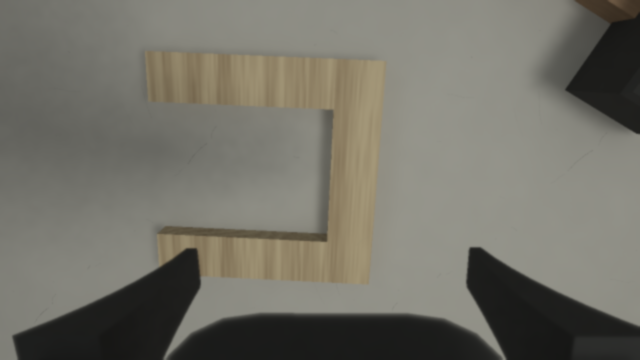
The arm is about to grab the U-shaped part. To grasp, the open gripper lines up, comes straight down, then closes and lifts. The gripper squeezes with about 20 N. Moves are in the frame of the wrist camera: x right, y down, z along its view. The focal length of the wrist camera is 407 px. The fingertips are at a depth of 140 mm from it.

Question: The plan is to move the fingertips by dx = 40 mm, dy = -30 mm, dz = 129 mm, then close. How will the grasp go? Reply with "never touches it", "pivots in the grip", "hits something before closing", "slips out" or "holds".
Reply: holds

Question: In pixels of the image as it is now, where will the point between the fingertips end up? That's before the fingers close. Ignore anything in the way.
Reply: (386, 179)

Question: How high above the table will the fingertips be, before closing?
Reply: 7 mm

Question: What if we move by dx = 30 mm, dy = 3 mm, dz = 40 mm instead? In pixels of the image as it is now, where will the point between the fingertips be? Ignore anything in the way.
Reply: (397, 255)

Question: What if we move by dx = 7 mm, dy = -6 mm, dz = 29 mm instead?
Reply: (347, 236)

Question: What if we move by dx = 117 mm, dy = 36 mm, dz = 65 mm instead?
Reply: (561, 310)

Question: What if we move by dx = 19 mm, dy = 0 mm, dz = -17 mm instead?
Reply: (398, 278)
